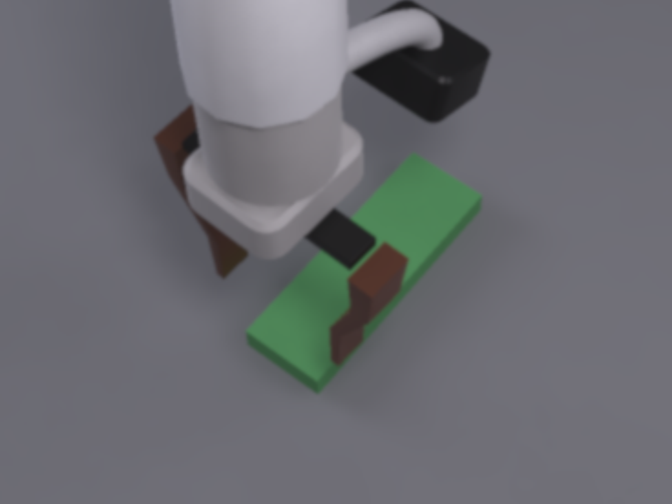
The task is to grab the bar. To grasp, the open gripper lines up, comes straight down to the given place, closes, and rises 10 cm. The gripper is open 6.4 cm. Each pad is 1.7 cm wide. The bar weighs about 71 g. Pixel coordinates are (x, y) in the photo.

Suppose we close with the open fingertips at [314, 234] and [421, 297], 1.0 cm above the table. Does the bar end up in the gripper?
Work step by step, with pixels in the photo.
Way in: clear.
The fingers overlap it by 0.3 cm from their tips.
Width at the pads: 4.4 cm
Once gripped, the pads press on it head-on.
Weight: about 71 g
Center of mass: [367, 268], 0.0 cm horizontally from the middle of where it's gripped
The pads can hold that.
Answer: Yes
